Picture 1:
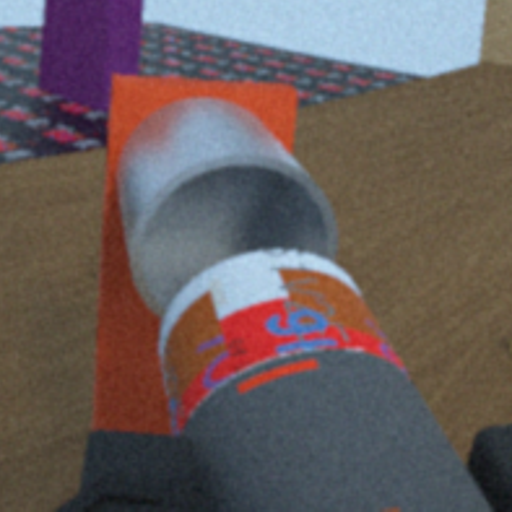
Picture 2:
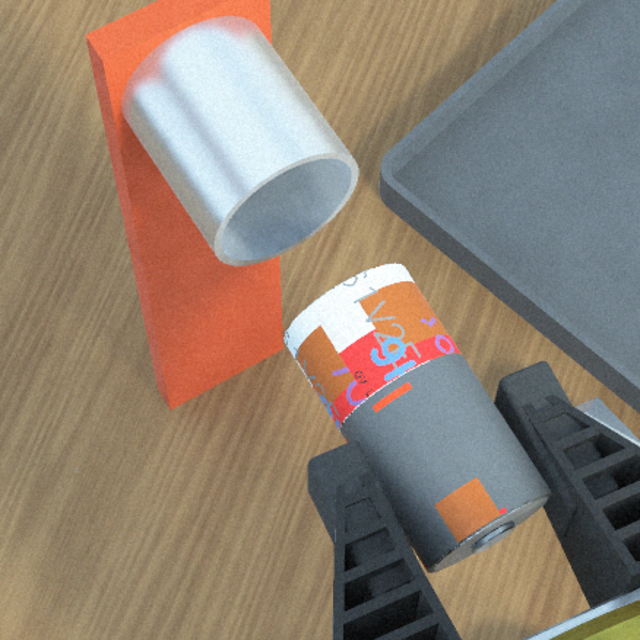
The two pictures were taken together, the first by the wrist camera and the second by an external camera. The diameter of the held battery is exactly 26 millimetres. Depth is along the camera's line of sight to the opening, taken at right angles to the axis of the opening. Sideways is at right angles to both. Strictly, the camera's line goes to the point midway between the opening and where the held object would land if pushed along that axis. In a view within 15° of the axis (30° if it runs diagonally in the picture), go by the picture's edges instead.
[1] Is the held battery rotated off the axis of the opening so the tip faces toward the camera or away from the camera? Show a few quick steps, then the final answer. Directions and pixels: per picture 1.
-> If it were straight, the held battery would be seen about 33° from end-on
It's seen about 39° from end-on
Its tail end leans 39 - 33 = 6° away from the camera, so its tip points toward the camera
Answer: Toward

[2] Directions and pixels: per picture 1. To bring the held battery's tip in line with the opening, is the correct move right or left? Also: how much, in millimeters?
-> Right, 1.5 mm

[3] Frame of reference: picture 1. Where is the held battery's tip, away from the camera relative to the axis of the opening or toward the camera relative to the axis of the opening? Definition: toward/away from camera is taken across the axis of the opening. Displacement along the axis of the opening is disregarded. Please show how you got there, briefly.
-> Picture 1: tip at (263, 333), opening at (236, 252)
Picture 2: tip at (344, 303), opening at (287, 210)
Let g be the gap along the axis, d the offset away from picture 1's camera, and s the offset to the right in picture 1
s ≈ -1.5 mm
In picture 1 it looks 11.1 mm out along the axis: 0.46 g + 0.89 d + 0.01 s = 11.1
In picture 2 it looks 20.0 mm out along the axis: 0.9 g + 0.43 d - 0.09 s = 20.0
Solving: g = 21.4 mm, d = 1.4 mm
Answer: Away

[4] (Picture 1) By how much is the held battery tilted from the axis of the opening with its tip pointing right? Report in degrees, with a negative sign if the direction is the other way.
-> 3

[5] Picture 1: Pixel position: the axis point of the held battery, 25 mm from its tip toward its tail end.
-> (314, 470)

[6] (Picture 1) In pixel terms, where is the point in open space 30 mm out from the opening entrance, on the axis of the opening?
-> (287, 354)

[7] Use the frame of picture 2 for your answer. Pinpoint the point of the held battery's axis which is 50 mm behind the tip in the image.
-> (491, 534)

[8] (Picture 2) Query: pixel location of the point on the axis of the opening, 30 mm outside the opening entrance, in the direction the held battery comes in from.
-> (372, 333)

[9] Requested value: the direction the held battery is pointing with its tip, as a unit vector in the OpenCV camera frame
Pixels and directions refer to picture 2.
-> [-0.52, -0.81, 0.27]

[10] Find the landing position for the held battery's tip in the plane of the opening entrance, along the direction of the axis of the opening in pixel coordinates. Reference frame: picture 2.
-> (284, 217)

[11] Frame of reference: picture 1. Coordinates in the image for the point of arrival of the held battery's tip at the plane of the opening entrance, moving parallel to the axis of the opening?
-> (230, 264)

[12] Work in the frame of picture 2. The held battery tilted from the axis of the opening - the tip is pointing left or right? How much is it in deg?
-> Right, 2 degrees
